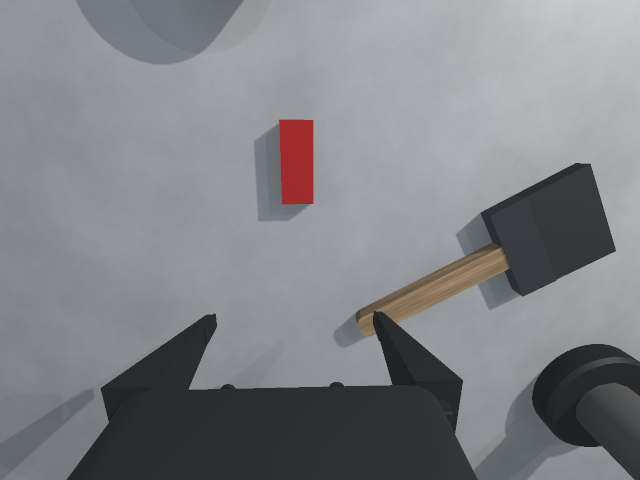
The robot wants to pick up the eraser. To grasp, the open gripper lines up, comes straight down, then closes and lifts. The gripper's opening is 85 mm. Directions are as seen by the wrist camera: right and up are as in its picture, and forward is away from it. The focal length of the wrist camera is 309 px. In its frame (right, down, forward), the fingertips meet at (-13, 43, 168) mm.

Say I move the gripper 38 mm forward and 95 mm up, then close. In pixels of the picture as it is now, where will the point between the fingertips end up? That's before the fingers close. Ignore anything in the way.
(299, 162)

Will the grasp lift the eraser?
Yes.
